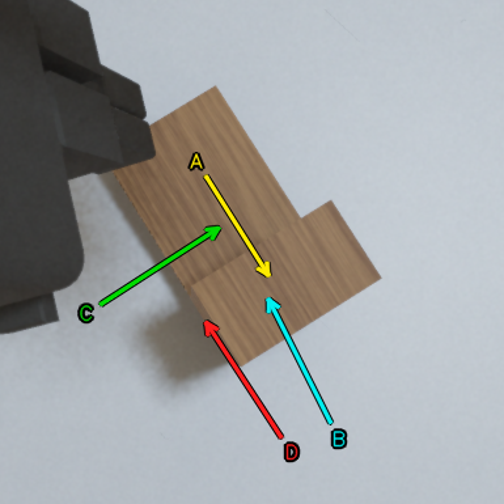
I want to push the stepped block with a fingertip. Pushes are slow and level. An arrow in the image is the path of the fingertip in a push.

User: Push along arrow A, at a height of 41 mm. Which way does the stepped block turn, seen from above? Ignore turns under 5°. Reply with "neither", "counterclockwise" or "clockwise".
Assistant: neither
